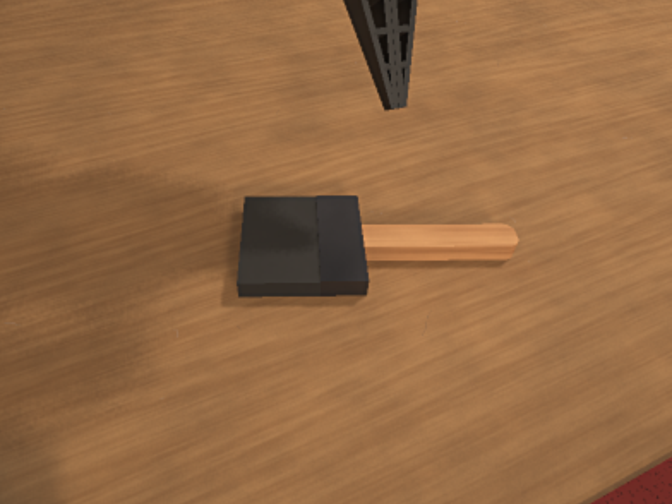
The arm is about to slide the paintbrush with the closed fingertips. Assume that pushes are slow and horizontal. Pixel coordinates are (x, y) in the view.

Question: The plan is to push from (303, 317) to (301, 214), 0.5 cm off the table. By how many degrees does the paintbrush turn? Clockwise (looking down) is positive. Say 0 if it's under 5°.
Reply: 40
